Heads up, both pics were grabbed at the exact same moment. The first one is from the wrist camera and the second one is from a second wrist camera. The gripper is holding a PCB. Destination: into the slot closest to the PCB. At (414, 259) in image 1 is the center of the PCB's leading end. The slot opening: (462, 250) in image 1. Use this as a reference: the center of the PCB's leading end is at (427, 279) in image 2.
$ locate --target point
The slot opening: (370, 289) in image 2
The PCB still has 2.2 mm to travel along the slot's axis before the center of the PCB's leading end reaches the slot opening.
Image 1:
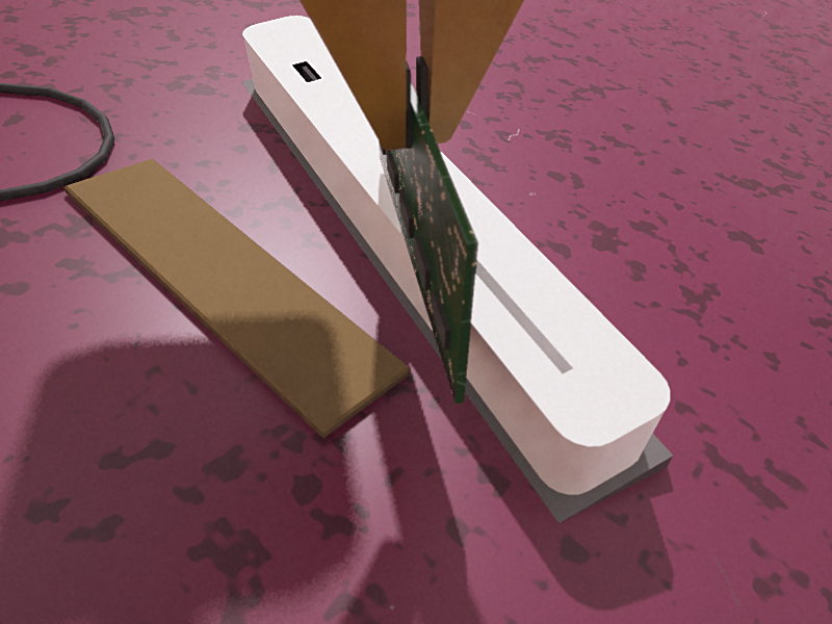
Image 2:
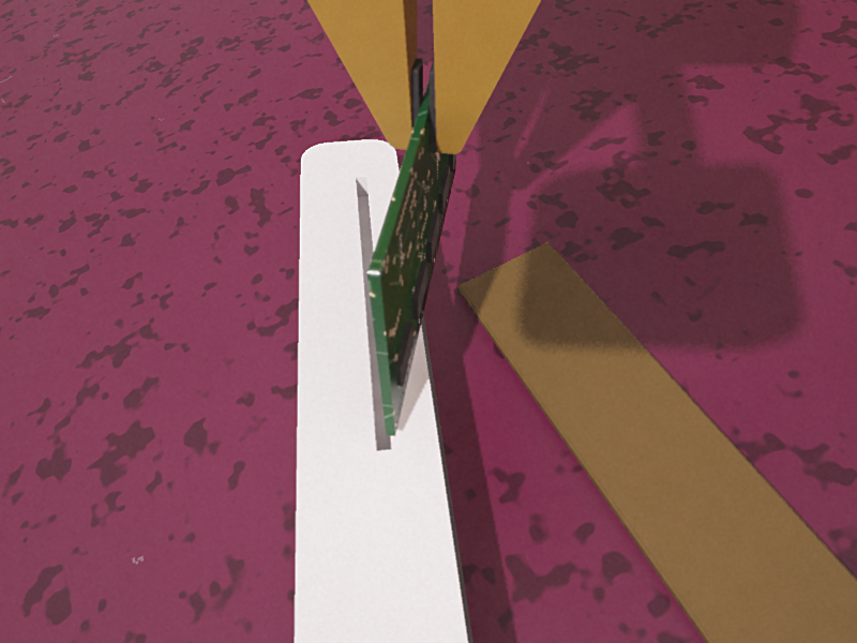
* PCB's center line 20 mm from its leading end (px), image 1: (413, 184)
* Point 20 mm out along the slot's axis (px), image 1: (467, 176)
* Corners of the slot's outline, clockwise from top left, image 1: (382, 165), (391, 162), (572, 366), (560, 372)
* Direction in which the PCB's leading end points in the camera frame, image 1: [0.01, 0.65, 0.76]
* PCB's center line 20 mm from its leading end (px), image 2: (426, 202)
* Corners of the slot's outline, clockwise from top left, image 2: (355, 178), (366, 177), (391, 446), (375, 448)
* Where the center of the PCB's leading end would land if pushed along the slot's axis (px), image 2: (427, 287)
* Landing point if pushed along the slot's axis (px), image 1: (414, 266)

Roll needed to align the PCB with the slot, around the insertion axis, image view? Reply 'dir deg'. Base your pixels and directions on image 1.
ccw 16

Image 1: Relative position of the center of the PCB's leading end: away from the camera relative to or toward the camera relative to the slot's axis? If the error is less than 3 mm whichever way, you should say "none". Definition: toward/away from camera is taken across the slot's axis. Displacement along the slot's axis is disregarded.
Toward

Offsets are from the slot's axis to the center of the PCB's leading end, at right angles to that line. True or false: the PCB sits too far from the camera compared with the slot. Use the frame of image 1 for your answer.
False

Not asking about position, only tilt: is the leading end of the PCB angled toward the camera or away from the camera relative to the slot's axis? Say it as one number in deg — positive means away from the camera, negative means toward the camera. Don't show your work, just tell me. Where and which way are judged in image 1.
0

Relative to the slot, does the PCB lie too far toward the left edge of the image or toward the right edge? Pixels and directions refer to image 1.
It lies too far toward the left edge.

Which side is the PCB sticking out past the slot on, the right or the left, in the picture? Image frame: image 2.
right

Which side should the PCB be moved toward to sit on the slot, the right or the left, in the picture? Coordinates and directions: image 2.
left
